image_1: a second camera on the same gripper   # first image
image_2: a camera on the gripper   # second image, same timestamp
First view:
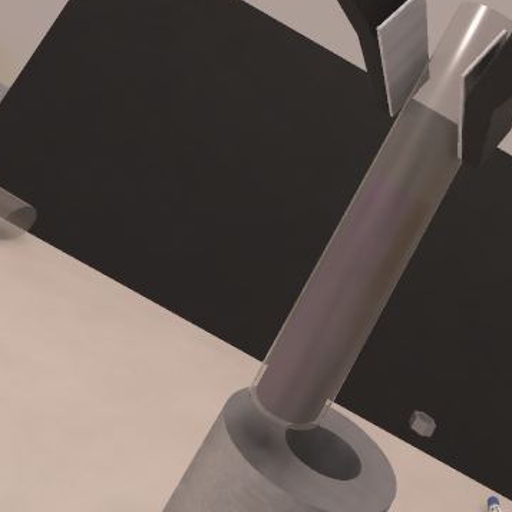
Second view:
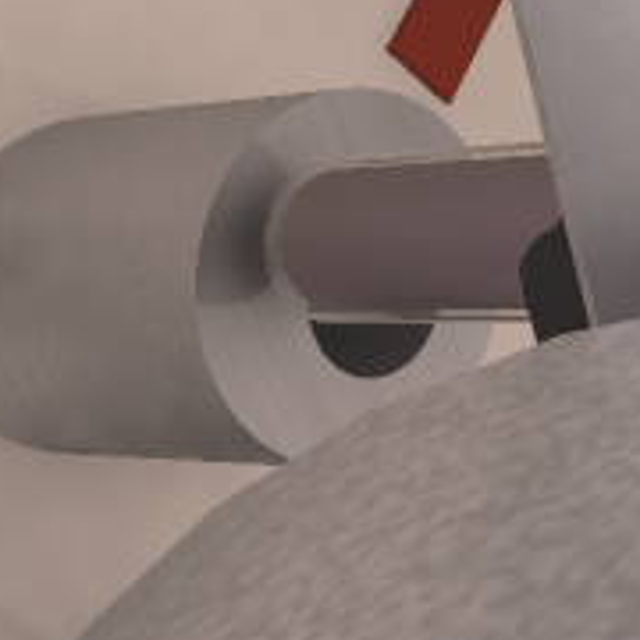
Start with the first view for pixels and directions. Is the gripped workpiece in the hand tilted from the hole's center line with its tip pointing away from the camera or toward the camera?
Away
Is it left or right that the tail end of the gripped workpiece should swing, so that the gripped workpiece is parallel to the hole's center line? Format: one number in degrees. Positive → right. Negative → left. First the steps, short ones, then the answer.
Tip at (284, 406)
50 mm back along its center line: (369, 251)
If it were straight, that would be at (373, 253)
The difference has a component of 3.9 px left
At about 3.4 px/mm, that's 3.9 / 3.4 = 1.1 mm
Its tail end leans asin(1.1 / 50) = 1° that way, so its tip points right
Final answer: 1
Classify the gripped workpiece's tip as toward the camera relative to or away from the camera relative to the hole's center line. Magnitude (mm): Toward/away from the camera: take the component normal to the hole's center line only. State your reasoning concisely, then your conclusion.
The first view: tip at (284, 406), hole at (323, 449)
The second view: tip at (333, 239), hole at (378, 293)
Let g be the gap along the axis, d the offset away from the first view's camera, and s the offset to the right in the first view
s ≈ -16.1 mm
In the first view it looks 4.1 mm out along the axis: 0.91 g + 0.42 d + 0.02 s = 4.1
In the second view it looks -7.6 mm across the axis (down is positive): -0.69 d + 0.72 s = -7.6
Solving: g = 7.5 mm, d = -5.8 mm
Final answer: Toward, 5.8 mm
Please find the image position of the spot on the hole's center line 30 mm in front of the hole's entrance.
(375, 358)
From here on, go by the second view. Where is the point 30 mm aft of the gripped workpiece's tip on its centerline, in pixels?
(492, 233)
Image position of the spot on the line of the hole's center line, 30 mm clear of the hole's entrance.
(532, 290)
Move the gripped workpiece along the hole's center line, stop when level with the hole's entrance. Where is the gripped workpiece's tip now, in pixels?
(295, 241)
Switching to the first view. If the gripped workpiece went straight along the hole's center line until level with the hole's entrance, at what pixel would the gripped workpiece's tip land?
(271, 430)
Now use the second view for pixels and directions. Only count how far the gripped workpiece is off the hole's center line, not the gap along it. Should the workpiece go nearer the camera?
No
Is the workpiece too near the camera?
Yes
